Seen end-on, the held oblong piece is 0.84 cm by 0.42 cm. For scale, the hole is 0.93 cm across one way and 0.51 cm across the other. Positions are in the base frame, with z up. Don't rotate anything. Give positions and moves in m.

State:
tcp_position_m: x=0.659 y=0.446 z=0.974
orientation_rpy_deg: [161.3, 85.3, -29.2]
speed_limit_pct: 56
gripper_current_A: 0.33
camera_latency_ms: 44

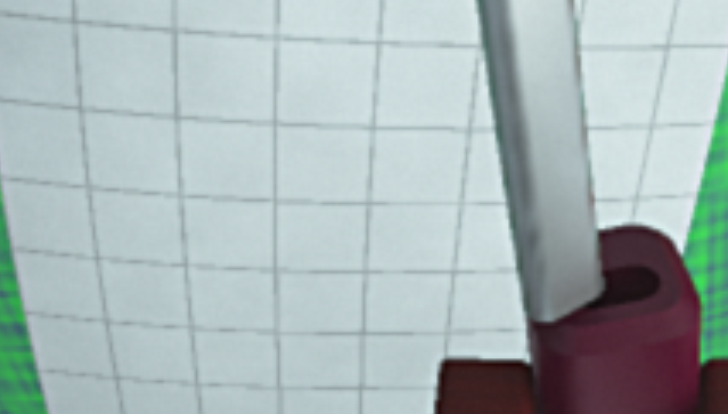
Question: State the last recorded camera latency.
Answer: 44 ms
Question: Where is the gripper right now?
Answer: x=0.659 y=0.446 z=0.974
